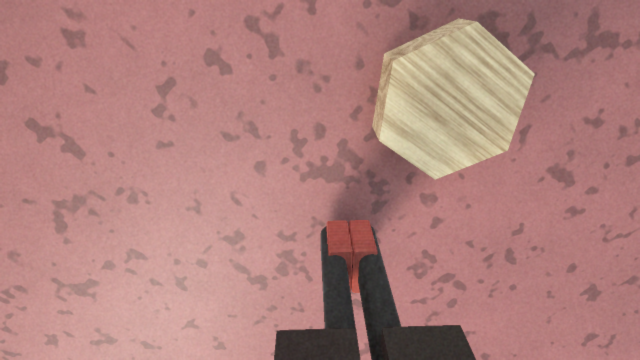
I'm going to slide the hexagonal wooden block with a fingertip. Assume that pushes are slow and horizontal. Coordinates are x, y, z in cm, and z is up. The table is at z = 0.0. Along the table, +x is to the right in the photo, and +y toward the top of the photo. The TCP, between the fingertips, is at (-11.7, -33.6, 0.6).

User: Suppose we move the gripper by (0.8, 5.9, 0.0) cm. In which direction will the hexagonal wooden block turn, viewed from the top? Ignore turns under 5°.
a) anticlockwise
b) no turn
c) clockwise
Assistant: c

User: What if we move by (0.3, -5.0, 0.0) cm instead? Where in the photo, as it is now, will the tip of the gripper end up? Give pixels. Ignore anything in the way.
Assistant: (350, 338)

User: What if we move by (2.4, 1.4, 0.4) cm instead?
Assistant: (424, 212)

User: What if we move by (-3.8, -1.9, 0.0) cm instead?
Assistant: (244, 285)
